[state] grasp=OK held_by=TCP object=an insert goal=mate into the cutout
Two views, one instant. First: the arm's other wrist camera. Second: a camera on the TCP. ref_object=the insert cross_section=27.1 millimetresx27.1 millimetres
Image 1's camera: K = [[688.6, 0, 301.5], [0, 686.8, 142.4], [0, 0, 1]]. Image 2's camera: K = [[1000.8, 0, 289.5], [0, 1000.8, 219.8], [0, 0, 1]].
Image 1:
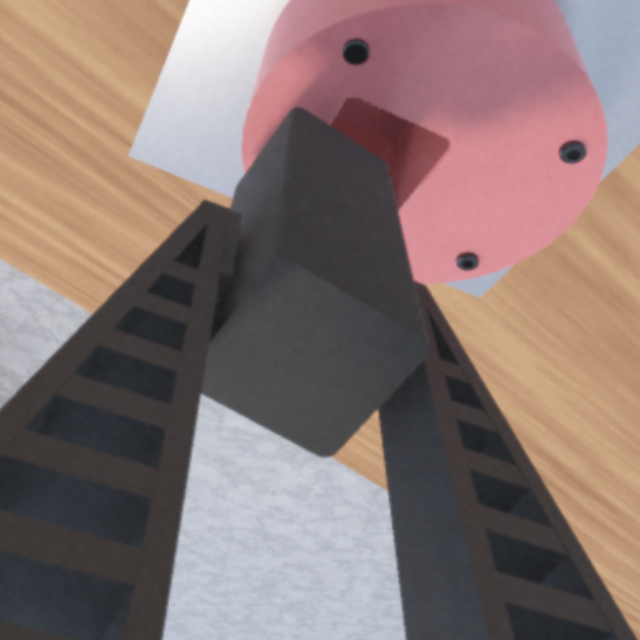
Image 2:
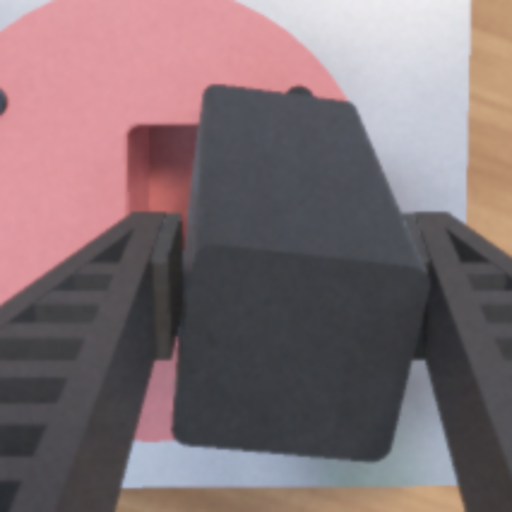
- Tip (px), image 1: (311, 179)
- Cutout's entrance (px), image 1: (373, 159)
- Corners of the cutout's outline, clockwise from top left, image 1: (349, 95), (454, 142), (395, 216), (298, 175)
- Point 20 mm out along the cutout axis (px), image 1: (372, 217)
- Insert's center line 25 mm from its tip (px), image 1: (309, 231)
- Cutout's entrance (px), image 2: (202, 199)
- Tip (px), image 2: (271, 165)
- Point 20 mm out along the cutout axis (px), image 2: (193, 211)
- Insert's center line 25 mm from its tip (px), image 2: (278, 222)
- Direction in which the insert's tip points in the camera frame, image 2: [-0.06, -0.40, 0.92]
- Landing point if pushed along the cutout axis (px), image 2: (271, 163)
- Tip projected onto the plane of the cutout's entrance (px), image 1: (313, 158)
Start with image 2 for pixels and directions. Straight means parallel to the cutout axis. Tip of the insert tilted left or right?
Left
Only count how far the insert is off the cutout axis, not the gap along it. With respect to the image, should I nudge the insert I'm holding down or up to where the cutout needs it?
down
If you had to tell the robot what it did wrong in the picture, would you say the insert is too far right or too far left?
I'd say it's too far right.
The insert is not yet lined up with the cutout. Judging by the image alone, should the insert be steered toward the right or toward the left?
Toward the left
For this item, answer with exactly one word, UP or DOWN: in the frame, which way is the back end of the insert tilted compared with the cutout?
DOWN
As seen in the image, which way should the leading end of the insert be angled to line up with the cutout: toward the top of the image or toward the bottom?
bottom
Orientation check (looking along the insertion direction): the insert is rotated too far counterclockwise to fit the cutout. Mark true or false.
False
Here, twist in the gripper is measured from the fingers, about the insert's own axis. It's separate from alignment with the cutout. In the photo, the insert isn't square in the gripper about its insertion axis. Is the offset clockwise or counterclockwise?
Clockwise
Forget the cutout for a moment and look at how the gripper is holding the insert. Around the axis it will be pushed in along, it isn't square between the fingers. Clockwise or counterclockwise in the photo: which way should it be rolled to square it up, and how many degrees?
counterclockwise, 9 degrees
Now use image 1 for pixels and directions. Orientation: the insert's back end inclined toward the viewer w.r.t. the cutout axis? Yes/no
Yes
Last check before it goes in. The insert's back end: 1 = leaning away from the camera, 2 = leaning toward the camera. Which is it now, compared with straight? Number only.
2
